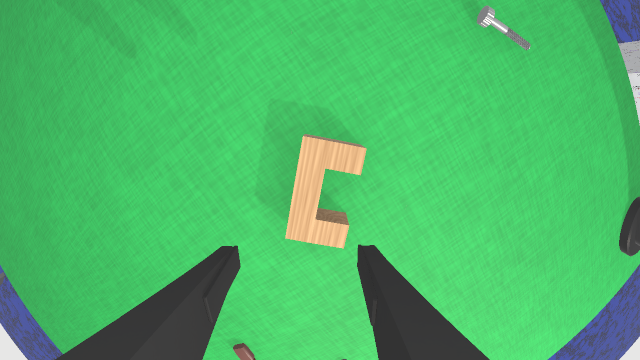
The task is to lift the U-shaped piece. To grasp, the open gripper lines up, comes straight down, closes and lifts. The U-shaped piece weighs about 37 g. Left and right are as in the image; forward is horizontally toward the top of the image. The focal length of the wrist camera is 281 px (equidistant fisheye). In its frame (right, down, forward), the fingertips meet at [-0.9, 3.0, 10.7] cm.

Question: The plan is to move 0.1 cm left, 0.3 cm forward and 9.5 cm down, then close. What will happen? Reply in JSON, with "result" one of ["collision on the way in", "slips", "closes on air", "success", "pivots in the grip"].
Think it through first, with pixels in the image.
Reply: Open fingertips: [273, 190] and [339, 189]
Their height above the table: 1.8 cm
Way in: clear.
The fingers overlap it by 0.9 cm from their tips.
Width at the pads: 2.0 cm
Once gripped, the pads press on it about 5° from head-on.
Weight: about 37 g
Center of mass: [319, 189], 0.8 cm horizontally from the middle of where it's gripped
The pads can hold that.
Answer: {"result": "success"}

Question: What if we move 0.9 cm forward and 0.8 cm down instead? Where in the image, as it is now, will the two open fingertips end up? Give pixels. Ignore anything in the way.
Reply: [242, 228] and [356, 227]

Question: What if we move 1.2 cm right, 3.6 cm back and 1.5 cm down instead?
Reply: [279, 305] and [373, 303]

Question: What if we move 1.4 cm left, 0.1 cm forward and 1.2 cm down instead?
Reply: [216, 241] and [321, 242]

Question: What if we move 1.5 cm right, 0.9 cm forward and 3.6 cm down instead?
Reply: [285, 208] and [378, 206]

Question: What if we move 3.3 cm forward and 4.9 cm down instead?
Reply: [259, 157] and [347, 155]

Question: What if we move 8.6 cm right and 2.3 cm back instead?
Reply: [439, 296] and [518, 281]

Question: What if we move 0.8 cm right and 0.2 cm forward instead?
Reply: [257, 252] and [376, 250]

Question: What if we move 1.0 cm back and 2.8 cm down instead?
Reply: [255, 248] and [349, 247]
